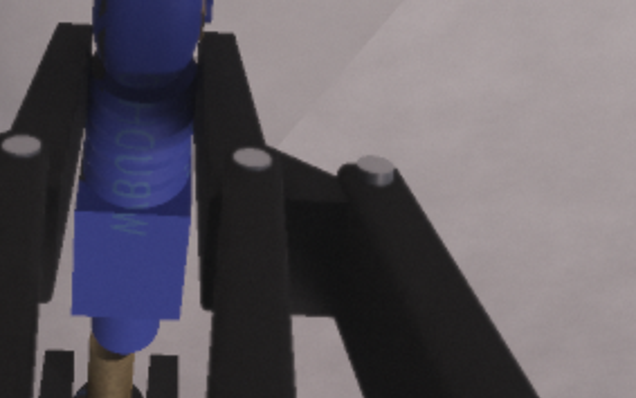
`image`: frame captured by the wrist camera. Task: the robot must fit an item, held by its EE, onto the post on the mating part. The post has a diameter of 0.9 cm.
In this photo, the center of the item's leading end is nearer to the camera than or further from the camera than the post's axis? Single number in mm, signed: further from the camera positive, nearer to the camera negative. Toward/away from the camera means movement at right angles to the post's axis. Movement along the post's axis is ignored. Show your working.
Leading end at (125, 322), post at (112, 339)
Gap along the axis ≈ 4.1 mm
Pushed straight on, it lands at (124, 336)
Its miss has a component of 3.6 px further from the camera
Scale that way ≈ 4.82 px/mm
Offset = 3.6 / 4.82 = 0.7 mm
=> 0.7

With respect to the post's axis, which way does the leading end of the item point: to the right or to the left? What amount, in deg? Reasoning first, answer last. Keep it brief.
Leading end at (125, 322)
50 mm back along its center line: (138, 134)
If it were straight, that would be at (138, 134)
The difference has a component of 0.0 px to the left
At about 5.97 px/mm, that's 0.0 / 5.97 = 0.0 mm
Its tail end leans asin(0.0 / 50) = 0° that way
=> 0°

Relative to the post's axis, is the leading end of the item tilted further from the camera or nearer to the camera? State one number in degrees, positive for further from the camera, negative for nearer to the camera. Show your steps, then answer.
If it were straight, the item would be seen about 35° from end-on
It's seen about 35° from end-on
Its tail end leans 35 - 35 = 0°
=> 0

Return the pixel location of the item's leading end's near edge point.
(123, 354)

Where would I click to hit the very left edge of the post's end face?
(89, 338)

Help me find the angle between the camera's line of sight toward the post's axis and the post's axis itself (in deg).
34°
